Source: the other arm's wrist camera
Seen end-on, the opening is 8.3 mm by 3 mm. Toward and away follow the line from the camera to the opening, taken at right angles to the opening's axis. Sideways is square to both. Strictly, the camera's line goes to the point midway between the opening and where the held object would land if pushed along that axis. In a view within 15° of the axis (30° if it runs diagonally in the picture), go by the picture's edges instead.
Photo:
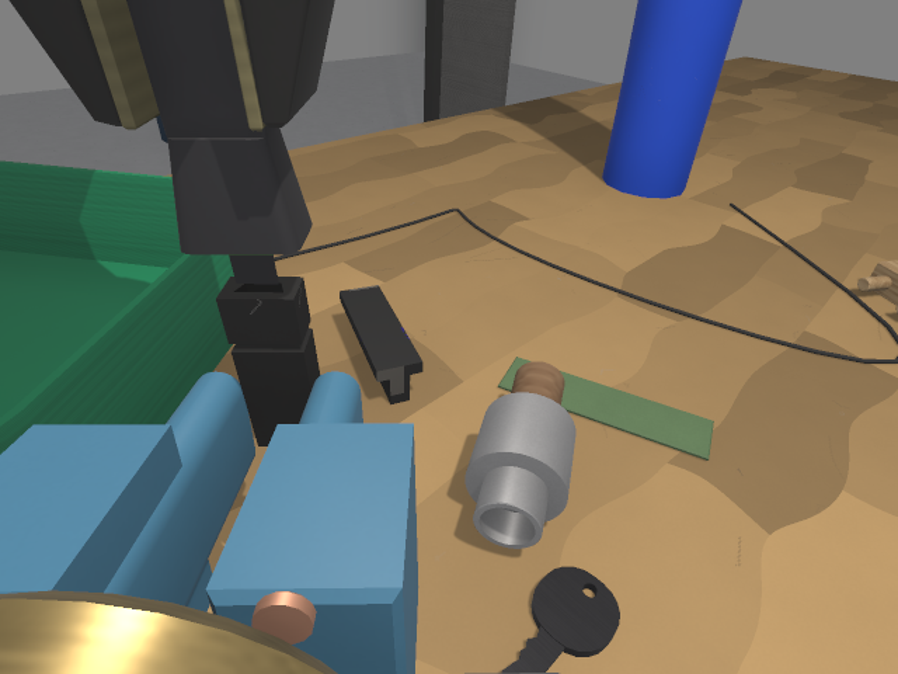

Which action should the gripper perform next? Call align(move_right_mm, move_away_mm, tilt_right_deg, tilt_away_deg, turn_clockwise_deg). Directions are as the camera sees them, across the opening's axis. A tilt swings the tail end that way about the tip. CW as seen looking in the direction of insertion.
align(0.0, 0.0, 0, 0, 0)

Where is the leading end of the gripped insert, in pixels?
[259, 280]

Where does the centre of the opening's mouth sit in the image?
[260, 287]

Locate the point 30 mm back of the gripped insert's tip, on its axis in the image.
[214, 85]

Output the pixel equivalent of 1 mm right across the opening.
6.3

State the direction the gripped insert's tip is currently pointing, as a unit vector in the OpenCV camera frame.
[0.00, 0.81, 0.59]

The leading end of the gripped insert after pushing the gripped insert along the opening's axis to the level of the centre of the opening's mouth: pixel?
[261, 287]
